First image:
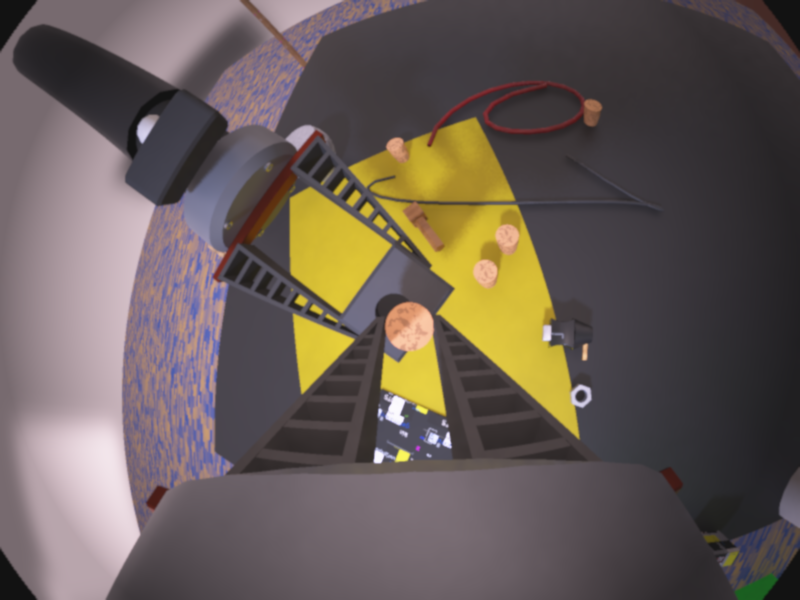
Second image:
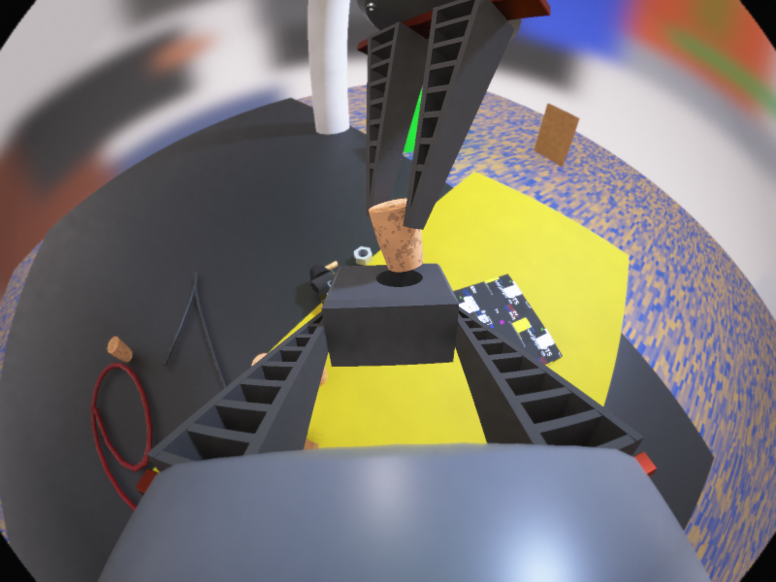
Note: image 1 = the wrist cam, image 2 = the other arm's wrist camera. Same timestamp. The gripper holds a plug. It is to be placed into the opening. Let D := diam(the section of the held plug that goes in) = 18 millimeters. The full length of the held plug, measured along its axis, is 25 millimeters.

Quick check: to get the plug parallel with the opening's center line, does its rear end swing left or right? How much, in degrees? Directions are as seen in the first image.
4° left
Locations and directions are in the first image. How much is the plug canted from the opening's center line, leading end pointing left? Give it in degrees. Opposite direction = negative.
+4
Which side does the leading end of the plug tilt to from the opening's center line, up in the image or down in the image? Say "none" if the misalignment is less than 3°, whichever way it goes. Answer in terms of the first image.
down
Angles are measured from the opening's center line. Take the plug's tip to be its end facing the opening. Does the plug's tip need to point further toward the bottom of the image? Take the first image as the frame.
No
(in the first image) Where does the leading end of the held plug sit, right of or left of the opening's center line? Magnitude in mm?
4.5 mm right
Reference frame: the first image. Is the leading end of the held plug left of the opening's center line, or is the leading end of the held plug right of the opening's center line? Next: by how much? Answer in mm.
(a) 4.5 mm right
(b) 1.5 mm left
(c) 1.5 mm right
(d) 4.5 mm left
a
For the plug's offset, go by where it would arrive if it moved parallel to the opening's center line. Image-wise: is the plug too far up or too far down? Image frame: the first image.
Too far down
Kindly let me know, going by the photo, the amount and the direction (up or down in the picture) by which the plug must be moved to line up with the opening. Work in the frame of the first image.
Up, 7.0 mm
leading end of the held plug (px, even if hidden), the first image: [403, 327]
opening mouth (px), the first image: [393, 312]
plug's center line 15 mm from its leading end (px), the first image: [406, 327]
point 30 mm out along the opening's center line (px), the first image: [394, 321]
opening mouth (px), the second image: [399, 277]
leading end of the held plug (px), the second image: [405, 263]
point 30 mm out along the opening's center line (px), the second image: [397, 201]
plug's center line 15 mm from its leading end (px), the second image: [398, 229]
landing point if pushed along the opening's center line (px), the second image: [405, 270]
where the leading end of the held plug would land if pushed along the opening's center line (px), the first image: [403, 326]
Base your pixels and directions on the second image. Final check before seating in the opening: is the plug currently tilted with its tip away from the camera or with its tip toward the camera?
It is tilted with its tip 4° away from the camera.
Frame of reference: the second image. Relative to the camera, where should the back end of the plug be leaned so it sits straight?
Away from the camera
